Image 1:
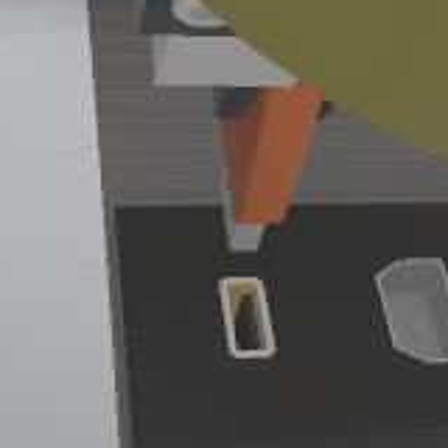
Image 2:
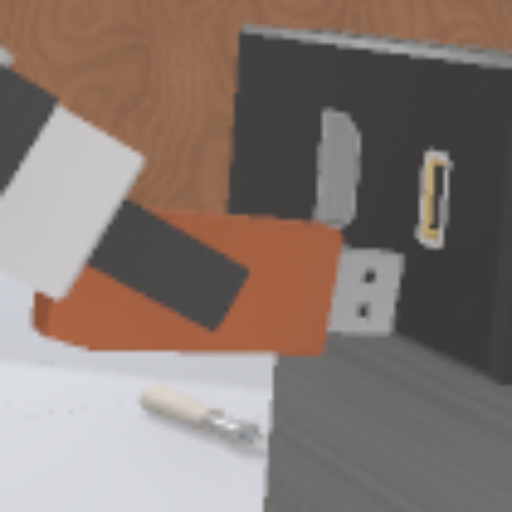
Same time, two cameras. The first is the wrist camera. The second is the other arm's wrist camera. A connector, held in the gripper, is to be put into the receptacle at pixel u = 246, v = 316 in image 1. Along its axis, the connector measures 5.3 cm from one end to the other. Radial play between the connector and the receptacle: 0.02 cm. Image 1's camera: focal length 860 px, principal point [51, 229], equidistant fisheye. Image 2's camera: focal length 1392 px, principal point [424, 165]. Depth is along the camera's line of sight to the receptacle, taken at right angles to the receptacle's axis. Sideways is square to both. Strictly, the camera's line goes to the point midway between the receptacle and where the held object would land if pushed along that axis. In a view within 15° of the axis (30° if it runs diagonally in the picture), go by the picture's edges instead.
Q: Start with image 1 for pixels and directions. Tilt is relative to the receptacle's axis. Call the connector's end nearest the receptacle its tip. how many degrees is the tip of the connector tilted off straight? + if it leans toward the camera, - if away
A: -6°
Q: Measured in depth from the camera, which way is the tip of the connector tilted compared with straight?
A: Away from the camera
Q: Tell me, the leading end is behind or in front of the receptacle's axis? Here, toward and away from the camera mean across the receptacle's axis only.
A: Behind
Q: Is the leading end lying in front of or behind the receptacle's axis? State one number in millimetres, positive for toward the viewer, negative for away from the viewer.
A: -12.9
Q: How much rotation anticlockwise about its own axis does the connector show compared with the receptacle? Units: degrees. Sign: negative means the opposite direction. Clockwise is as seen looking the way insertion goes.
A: -1
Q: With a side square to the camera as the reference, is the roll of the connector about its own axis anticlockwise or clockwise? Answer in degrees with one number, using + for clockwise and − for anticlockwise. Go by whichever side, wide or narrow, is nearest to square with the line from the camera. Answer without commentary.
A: -19
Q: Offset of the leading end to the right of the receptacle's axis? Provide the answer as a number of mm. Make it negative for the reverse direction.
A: -5.5
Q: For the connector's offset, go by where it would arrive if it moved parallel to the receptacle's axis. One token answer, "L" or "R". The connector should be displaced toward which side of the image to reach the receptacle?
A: R
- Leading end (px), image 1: [238, 218]
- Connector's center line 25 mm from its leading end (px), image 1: [265, 115]
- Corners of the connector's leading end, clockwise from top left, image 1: [220, 188], [247, 187], [257, 250], [229, 251]
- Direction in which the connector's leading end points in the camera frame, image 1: [0.03, 0.55, 0.84]
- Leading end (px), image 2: [390, 292]
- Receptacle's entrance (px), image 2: [433, 199]
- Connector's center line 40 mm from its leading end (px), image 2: [143, 278]
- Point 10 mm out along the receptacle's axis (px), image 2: [377, 199]
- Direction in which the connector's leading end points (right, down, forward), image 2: [0.81, 0.10, 0.58]
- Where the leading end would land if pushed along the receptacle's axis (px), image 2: [427, 290]
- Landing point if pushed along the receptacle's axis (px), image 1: [232, 244]
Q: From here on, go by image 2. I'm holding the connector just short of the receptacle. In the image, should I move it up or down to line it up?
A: up
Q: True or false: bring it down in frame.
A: False
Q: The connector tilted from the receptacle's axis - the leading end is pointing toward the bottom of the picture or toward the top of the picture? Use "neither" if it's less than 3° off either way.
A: Down
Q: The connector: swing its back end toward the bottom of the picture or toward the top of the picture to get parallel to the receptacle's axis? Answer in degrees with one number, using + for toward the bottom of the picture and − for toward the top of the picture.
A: 5
